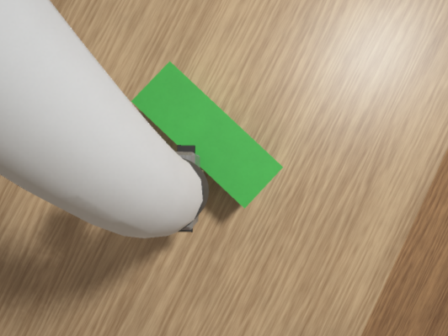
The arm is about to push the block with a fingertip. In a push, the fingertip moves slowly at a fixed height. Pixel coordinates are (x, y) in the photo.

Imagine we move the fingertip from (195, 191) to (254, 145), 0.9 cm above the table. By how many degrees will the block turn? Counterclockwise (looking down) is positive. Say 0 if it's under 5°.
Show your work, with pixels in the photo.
In the photo, it goes mostly right.
The center of mass is at (208, 136).
The push's line passes below the center of mass.
Pushing right, below the center of mass, turns it counterclockwise.
Answer: 45
